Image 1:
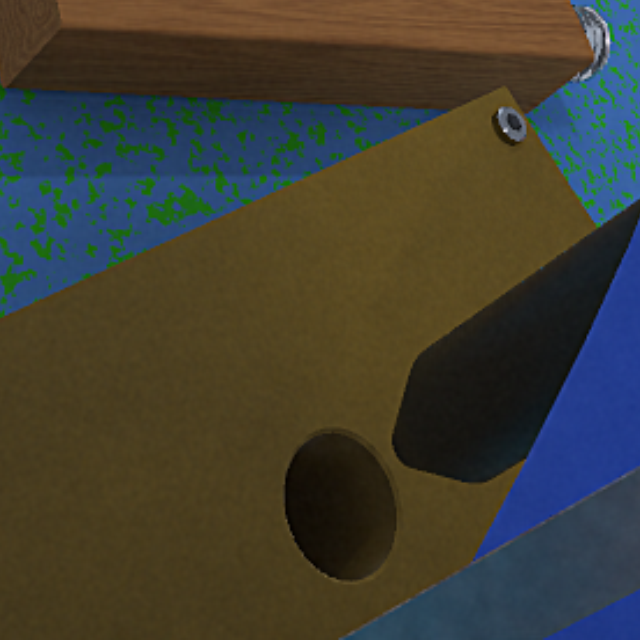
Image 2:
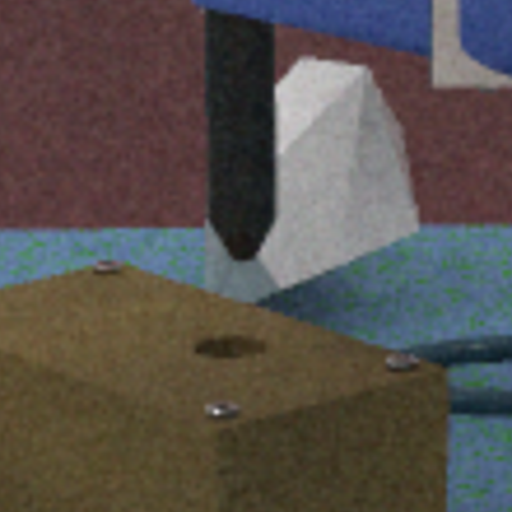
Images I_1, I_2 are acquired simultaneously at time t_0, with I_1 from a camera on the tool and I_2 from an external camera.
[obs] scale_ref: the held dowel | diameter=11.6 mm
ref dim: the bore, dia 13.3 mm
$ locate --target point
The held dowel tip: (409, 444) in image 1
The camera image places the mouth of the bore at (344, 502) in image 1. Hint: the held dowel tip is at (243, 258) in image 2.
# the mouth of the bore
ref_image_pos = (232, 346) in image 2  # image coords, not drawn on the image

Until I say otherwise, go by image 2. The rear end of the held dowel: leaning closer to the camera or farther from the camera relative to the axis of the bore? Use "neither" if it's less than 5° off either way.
neither
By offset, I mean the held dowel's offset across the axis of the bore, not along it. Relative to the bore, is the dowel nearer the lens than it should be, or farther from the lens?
Nearer
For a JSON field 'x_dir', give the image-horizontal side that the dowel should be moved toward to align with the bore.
left
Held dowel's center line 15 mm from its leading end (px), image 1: (523, 370)
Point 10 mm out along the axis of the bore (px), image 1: (408, 461)
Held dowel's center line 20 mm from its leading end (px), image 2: (241, 142)
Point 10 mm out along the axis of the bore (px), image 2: (231, 290)
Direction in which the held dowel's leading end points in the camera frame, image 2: [0.08, 0.91, 0.41]
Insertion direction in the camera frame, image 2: [0.08, 0.91, 0.41]
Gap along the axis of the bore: 17.0 mm
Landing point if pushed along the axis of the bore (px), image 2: (245, 355)
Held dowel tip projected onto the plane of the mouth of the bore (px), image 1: (295, 519)
